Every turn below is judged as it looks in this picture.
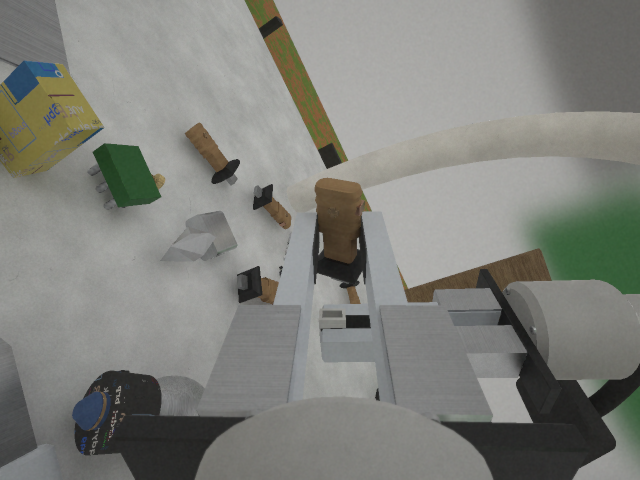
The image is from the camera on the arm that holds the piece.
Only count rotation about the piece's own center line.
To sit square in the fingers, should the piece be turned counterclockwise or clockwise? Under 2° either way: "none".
Counterclockwise

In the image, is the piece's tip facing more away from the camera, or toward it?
Away

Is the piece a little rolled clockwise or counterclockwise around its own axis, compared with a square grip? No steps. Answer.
Clockwise
